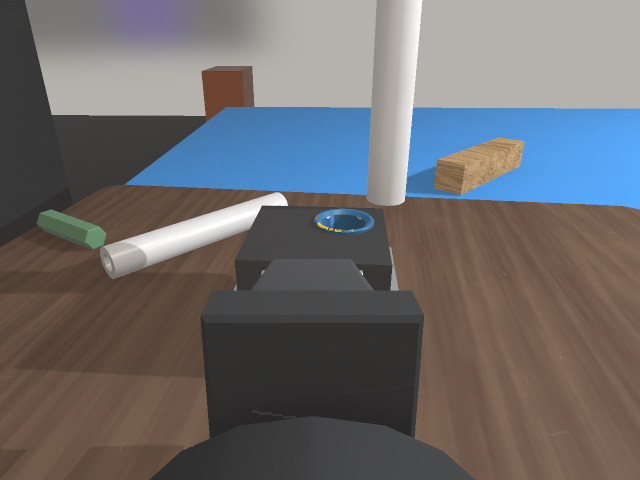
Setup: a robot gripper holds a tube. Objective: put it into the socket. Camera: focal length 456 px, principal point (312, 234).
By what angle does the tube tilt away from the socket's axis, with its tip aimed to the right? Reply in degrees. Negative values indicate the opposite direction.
0

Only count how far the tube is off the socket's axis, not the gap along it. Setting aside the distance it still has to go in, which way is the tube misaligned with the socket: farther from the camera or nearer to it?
Farther

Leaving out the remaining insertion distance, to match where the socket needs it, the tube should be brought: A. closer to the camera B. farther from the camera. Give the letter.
A
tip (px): (385, 198)
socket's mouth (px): (343, 219)
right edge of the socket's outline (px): (366, 220)
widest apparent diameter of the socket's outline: 45 px
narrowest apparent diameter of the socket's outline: 17 px
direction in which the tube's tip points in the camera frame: [0.00, 0.91, 0.42]
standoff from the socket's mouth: 0.1 mm
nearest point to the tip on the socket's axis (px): (343, 218)
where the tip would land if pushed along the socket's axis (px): (385, 199)
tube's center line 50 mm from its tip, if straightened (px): (392, 94)
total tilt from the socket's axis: 0°
